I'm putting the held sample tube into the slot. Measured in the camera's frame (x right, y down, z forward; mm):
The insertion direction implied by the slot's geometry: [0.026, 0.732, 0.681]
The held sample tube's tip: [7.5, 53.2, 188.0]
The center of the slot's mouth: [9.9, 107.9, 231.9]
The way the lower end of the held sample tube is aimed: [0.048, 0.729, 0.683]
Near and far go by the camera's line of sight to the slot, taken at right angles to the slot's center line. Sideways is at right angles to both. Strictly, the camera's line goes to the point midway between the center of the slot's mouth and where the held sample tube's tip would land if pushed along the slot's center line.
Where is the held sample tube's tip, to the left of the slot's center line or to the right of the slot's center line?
left
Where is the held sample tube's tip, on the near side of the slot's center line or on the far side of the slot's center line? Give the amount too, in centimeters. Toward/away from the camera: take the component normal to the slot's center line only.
0.5 cm to the far side
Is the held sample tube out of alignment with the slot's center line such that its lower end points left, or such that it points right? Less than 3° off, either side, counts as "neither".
neither
